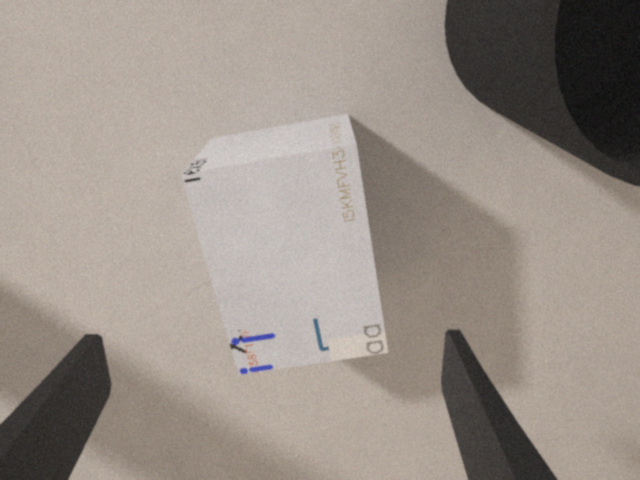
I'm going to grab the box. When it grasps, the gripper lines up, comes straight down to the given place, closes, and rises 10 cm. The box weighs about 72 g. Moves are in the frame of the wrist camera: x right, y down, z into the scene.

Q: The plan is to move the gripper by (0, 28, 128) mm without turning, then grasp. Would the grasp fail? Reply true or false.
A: true
